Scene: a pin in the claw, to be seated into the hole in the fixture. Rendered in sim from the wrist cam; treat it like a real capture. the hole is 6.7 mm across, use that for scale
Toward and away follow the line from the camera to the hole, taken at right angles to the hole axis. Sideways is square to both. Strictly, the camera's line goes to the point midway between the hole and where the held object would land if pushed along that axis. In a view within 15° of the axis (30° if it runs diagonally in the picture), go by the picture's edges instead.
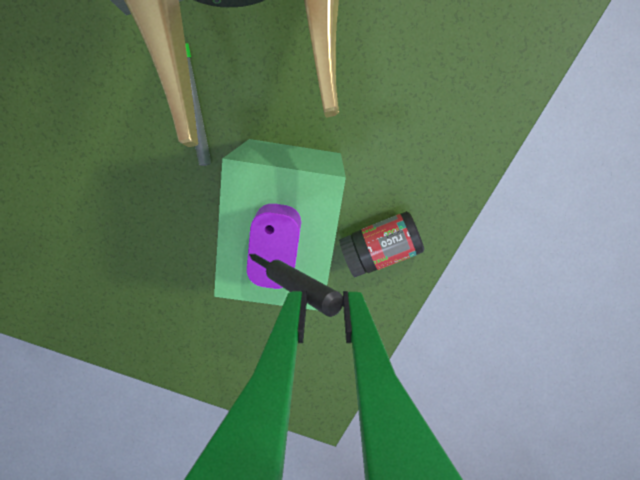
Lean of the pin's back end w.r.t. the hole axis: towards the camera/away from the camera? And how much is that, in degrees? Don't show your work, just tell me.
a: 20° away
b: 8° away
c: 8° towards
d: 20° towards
d
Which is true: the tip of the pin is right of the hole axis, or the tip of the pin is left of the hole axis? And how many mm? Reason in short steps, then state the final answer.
Leading end at (249, 254), hole at (269, 229)
Gap along the axis ≈ 38.1 mm
Pushed straight in, it lands at (259, 232)
Its miss has a component of 8.4 px left
Scale that way ≈ 1.5 px/mm
Offset = 8.4 / 1.5 = 5.6 mm
Final answer: 5.6 mm left
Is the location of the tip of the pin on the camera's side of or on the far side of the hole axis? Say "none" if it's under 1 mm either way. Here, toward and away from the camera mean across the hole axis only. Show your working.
Leading end at (249, 254), hole at (269, 229)
Gap along the axis ≈ 38.1 mm
Pushed straight in, it lands at (259, 232)
Its miss has a component of 6.3 px away from the camera
Scale that way ≈ 1.38 px/mm
Offset = 6.3 / 1.38 = 4.6 mm
Final answer: far side
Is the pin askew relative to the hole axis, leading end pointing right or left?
left
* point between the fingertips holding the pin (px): (324, 296)
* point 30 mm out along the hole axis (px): (263, 246)
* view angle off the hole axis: 21°
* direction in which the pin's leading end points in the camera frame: [-0.56, -0.23, 0.80]
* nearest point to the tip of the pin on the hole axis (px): (261, 251)
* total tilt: 35°
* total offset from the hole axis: 7.2 mm
